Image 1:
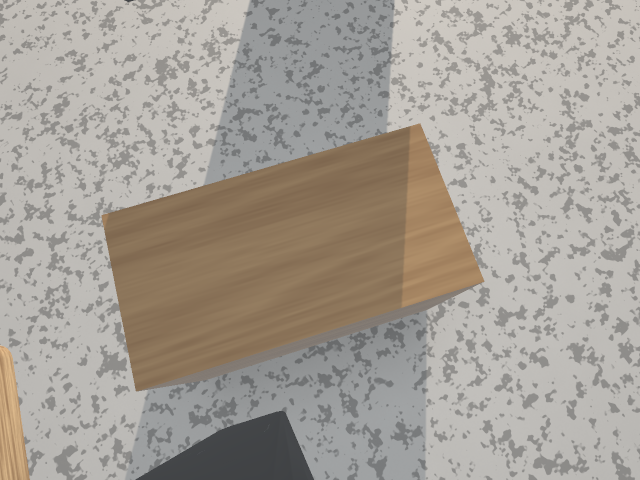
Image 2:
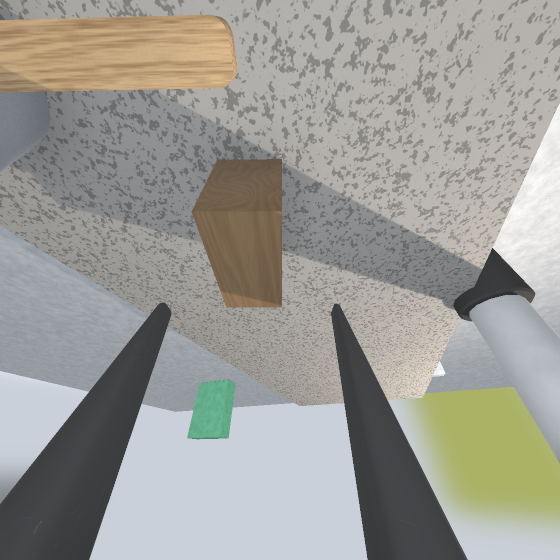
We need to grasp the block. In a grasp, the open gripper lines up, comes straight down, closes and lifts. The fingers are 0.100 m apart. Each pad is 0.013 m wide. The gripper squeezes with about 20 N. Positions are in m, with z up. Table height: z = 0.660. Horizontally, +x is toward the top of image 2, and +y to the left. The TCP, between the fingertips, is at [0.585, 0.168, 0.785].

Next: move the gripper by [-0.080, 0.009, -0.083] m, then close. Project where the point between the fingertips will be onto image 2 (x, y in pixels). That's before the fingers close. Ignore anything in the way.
[257, 284]

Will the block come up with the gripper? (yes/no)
no
